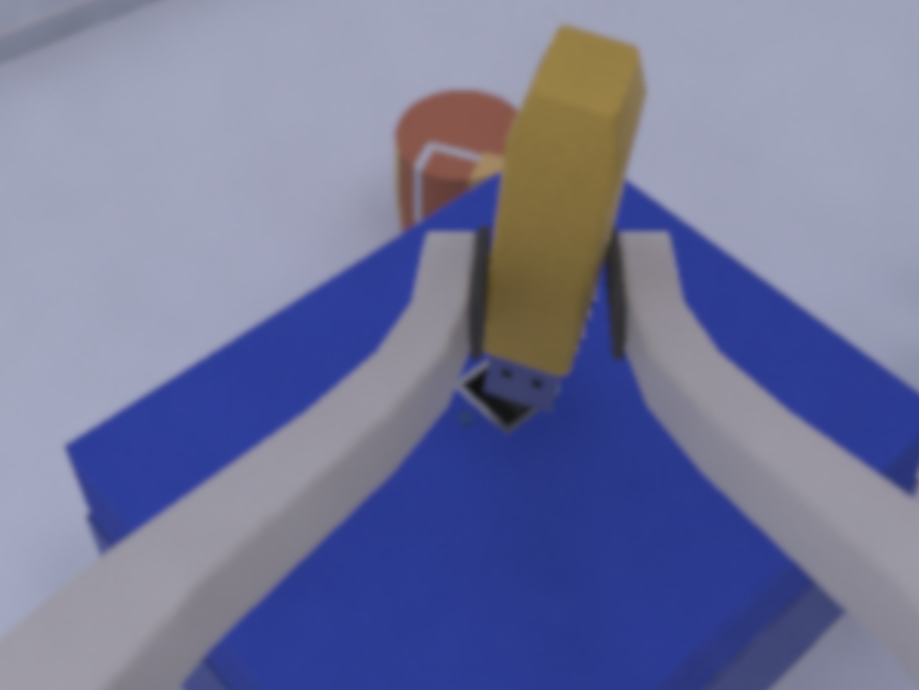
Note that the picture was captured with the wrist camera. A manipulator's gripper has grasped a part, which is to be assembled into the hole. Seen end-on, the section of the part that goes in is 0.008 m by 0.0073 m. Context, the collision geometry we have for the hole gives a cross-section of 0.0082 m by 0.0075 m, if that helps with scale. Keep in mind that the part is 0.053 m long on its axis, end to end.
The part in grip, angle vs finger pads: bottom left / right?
Left

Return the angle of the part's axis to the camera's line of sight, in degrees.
30

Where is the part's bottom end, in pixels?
[526, 377]

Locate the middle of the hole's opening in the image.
[507, 388]

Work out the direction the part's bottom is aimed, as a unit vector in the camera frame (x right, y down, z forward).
[-0.11, 0.60, 0.79]

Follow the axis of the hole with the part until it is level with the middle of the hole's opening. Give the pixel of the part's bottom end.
[525, 398]

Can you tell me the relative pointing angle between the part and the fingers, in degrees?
58

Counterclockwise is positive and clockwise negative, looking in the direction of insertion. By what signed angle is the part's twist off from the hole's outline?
+30°

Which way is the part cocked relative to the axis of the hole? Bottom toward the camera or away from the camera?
Away

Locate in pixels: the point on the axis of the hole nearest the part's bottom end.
[507, 367]

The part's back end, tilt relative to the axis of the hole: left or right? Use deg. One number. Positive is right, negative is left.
4
